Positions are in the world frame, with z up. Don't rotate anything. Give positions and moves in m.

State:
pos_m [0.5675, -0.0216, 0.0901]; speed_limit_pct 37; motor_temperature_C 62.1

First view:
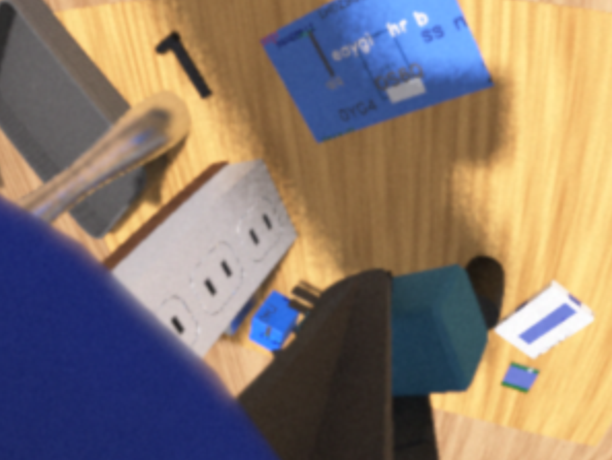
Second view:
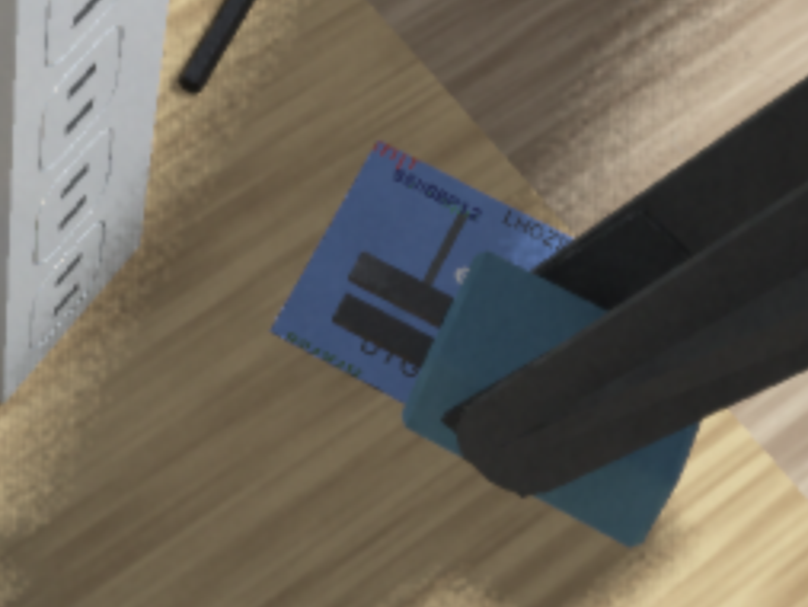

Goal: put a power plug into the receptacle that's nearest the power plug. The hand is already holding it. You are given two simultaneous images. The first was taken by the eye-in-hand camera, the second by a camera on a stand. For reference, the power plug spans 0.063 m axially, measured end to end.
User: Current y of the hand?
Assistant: -0.0216
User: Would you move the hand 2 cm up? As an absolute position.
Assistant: [0.5675, -0.0216, 0.1101]
